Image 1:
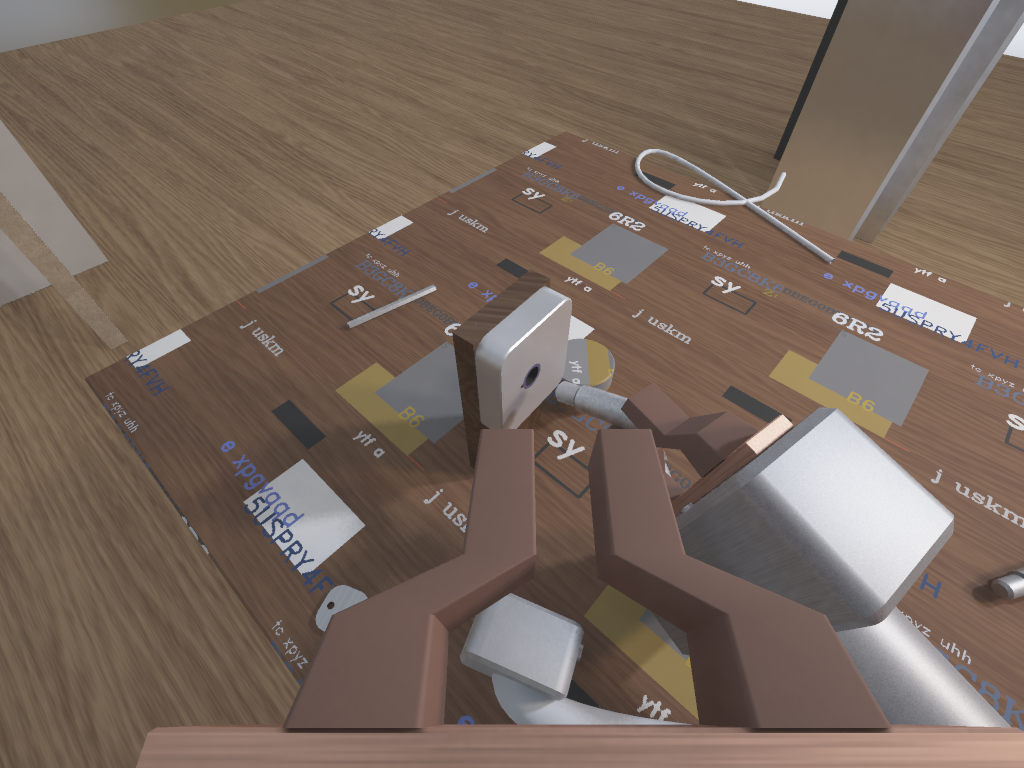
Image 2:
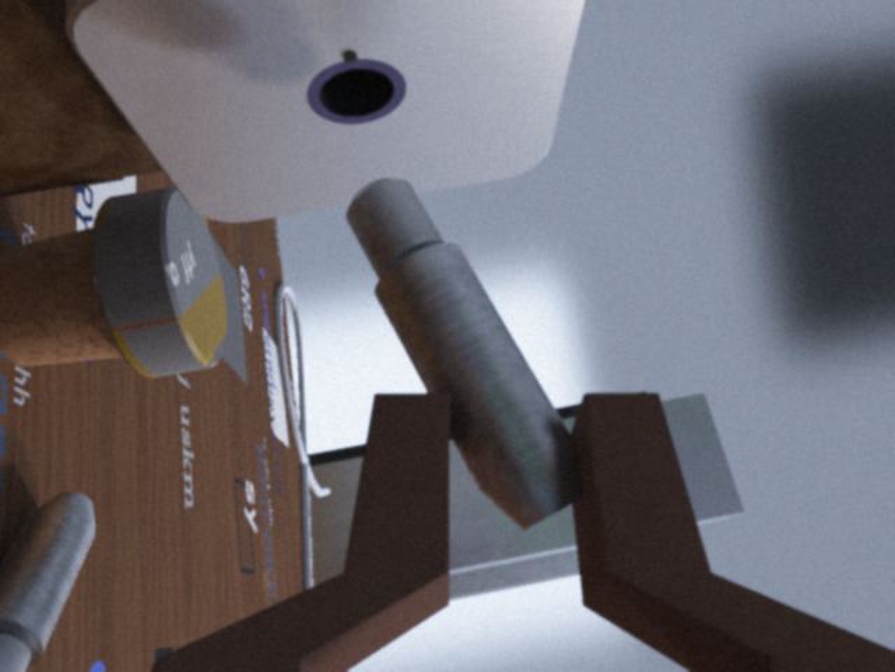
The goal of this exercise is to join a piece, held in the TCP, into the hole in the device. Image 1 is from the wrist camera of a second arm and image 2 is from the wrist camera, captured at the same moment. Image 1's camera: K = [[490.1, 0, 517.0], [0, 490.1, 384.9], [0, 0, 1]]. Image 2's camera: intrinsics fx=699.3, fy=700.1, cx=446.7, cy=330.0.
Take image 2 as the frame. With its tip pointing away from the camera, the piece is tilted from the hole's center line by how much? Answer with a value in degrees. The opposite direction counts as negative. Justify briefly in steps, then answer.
If it were straight, the piece would be seen about 61° from end-on
It's seen about 61° from end-on
Its tail end leans 61 - 61 = 0°
So: 0
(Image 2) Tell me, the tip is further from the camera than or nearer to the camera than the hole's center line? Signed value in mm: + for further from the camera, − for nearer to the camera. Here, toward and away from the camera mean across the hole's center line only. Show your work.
Image 2: tip at (374, 195), hole at (357, 93)
Image 1: tip at (559, 390), hole at (531, 376)
Let g be the gap along the axis, d the offset away from image 2's camera, and s the offset to the right in image 2
s ≈ 0.0 mm
In image 2 it looks 14.2 mm out along the axis: 0.8 g + 0.61 d = 14.2
In image 1 it looks -1.1 mm across the axis (down is positive): -0.81 d - 0.58 s = -1.1
Solving: g = 16.7 mm, d = 1.4 mm
So: 1.4
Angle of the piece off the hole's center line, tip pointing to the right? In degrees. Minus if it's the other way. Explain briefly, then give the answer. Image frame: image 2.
Tip at (374, 195)
50 mm back along its center line: (548, 503)
If it were straight, that would be at (435, 544)
The difference has a component of 118.2 px to the right
At about 7.9 px/mm, that's 118.2 / 7.9 = 15.0 mm
Its tail end leans asin(15.0 / 50) = 17° that way, so its tip points to the left
So: -17
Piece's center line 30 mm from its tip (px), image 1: (610, 407)
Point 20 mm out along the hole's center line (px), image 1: (563, 394)
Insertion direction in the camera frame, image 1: [-0.79, -0.48, 0.39]
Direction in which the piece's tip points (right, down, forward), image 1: [-0.75, -0.27, 0.61]
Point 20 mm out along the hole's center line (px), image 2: (377, 209)
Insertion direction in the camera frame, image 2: [-0.18, -0.93, 0.30]
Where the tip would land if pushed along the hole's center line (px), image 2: (357, 99)
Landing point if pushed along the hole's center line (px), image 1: (533, 374)
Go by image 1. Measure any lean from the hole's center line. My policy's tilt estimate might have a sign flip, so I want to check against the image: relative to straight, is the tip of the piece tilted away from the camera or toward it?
The tip is tilted away from the camera.
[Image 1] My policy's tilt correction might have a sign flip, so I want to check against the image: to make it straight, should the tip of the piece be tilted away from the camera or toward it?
The tip should be tilted toward the camera.
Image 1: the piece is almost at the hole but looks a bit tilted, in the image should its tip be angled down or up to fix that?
its tip should be angled up.
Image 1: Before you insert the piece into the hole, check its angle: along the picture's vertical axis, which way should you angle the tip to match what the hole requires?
Up
